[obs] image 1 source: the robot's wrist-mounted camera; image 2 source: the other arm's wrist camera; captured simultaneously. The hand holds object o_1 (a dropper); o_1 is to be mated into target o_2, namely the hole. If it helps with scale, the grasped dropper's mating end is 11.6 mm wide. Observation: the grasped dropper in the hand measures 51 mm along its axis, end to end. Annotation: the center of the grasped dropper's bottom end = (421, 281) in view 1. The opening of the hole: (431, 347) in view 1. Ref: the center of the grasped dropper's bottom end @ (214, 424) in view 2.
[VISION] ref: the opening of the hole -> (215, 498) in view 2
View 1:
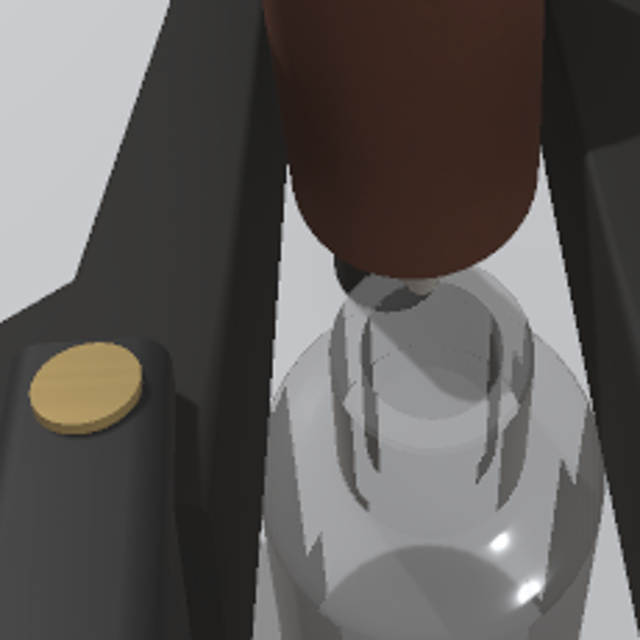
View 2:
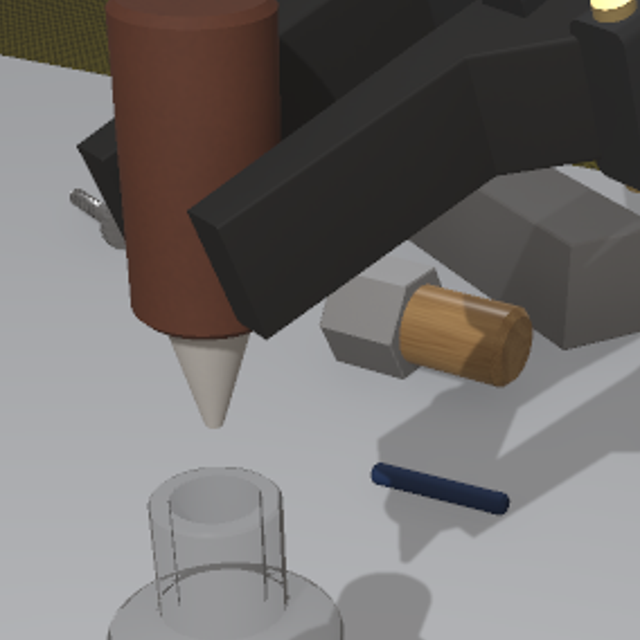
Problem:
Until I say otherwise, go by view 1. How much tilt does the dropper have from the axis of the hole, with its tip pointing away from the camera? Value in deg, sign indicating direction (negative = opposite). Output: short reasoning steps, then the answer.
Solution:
Tip at (421, 281)
30 mm back along its center line: (407, 51)
If it were straight, that would be at (421, 48)
The difference has a component of 2.6 px towards the camera
At about 12.18 px/mm, that's 2.6 / 12.18 = 0.2 mm
Its top leans asin(0.2 / 30) = 0° that way
Answer: 0
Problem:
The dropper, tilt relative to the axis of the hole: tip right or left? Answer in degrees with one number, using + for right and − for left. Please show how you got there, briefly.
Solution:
Tip at (421, 281)
30 mm back along its center line: (407, 51)
If it were straight, that would be at (421, 48)
The difference has a component of 14.3 px left
At about 14.9 px/mm, that's 14.3 / 14.9 = 1.0 mm
Its top leans asin(1.0 / 30) = 2° that way, so its tip points right
Answer: 2
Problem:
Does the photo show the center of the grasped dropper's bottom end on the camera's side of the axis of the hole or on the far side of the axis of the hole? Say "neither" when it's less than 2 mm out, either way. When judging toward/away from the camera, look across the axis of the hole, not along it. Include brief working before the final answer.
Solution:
View 1: tip at (421, 281), hole at (431, 347)
View 2: tip at (214, 424), hole at (215, 498)
Let g be the gap along the axis, d the offset away from view 1's camera, and s the offset to the right in view 1
s ≈ -0.8 mm
In view 1 it looks 4.9 mm out along the axis: 0.45 g + 0.89 d + 0.01 s = 4.9
In view 2 it looks 9.4 mm out along the axis: 0.85 g - 0.23 d + 0.46 s = 9.4
Solving: g = 11.4 mm, d = -0.3 mm
Answer: neither
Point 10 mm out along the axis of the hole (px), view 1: (432, 286)
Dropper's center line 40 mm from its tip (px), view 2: (197, 104)
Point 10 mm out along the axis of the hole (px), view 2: (209, 431)
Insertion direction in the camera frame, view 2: [0.01, 0.81, 0.58]
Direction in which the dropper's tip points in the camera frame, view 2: [-0.01, 0.80, 0.60]
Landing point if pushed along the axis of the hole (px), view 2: (220, 501)
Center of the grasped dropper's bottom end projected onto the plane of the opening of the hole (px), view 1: (421, 350)
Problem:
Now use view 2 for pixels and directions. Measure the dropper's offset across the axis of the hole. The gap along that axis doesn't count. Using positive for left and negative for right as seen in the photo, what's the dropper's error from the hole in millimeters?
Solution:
-0.6 mm
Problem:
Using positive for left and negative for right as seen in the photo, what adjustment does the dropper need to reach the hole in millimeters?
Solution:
+0.6 mm
